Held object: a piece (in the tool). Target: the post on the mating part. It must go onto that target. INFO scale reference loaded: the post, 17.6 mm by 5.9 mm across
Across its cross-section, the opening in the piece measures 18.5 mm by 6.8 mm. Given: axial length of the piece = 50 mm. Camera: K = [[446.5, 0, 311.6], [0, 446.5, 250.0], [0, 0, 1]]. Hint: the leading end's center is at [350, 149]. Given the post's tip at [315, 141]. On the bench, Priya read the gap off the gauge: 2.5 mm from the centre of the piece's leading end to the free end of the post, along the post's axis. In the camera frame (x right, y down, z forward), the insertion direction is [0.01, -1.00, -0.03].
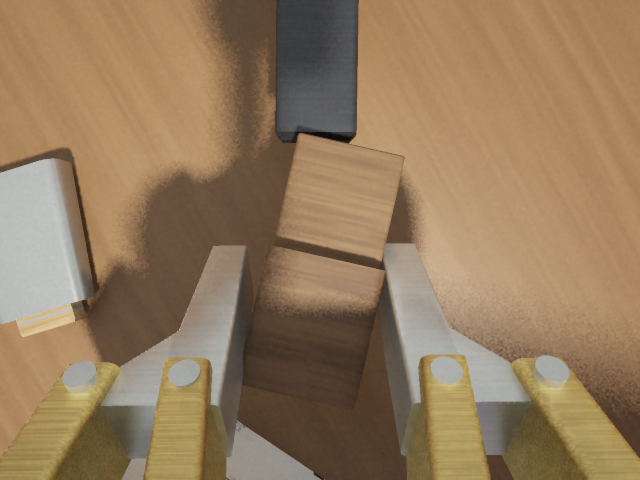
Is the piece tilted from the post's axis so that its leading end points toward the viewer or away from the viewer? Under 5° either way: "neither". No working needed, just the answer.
neither

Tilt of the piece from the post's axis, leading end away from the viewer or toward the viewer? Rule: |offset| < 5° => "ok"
ok

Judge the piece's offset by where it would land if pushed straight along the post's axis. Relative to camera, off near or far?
Near

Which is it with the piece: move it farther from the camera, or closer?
Move it farther from the camera, 4.2 mm.

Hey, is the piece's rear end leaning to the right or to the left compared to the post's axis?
left

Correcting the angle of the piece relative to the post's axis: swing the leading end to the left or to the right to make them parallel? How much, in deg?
left, 12°

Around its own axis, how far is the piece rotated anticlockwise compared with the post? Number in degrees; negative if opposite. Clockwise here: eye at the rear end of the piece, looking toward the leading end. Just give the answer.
-1

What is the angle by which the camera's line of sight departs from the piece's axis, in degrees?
76°

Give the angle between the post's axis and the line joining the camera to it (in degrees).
78°

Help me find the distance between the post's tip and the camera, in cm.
10.1 cm

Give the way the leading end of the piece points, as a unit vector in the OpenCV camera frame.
[0.22, -0.98, 0.01]

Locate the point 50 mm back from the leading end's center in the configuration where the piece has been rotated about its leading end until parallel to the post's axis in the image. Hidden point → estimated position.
[346, 385]

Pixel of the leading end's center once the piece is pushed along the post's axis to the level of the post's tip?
[350, 137]

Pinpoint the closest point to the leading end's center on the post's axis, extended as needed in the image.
[315, 153]

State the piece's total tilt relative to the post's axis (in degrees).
12°
